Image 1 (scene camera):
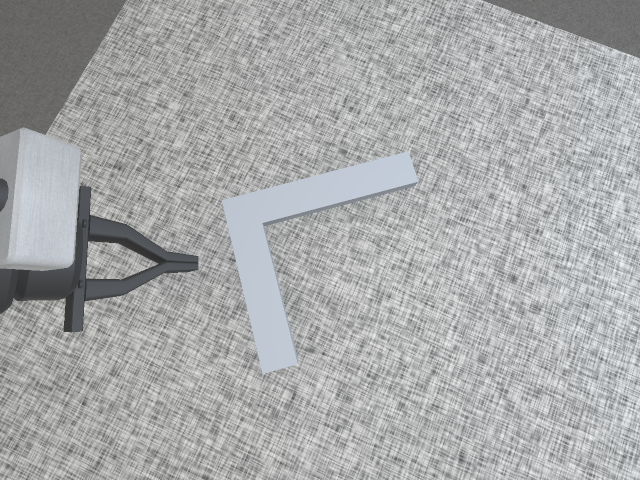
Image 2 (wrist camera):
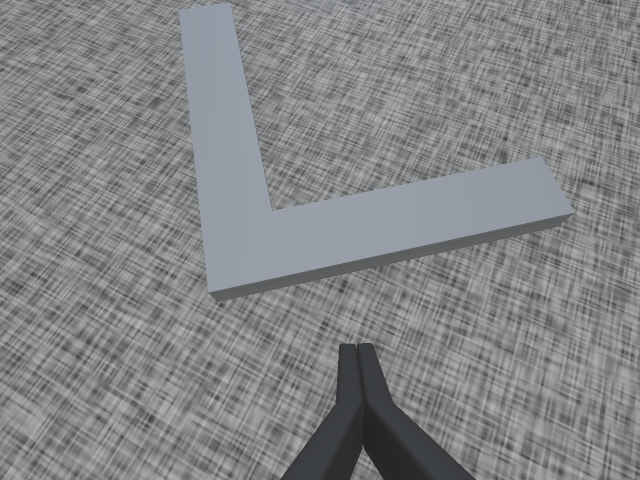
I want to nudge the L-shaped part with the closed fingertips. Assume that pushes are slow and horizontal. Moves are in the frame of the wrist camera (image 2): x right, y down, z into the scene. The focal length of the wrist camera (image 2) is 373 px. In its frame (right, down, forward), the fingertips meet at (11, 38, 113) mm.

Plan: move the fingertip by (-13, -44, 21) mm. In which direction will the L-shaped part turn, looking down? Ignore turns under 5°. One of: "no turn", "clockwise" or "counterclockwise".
no turn
